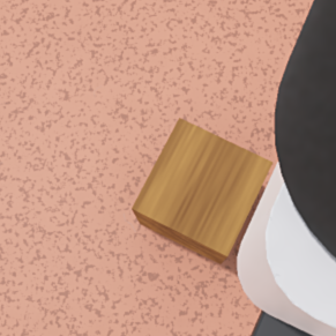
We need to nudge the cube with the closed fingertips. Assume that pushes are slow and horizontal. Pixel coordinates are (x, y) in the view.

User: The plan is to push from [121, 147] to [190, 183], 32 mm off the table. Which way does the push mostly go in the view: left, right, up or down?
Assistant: right

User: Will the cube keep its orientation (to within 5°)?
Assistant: Yes.
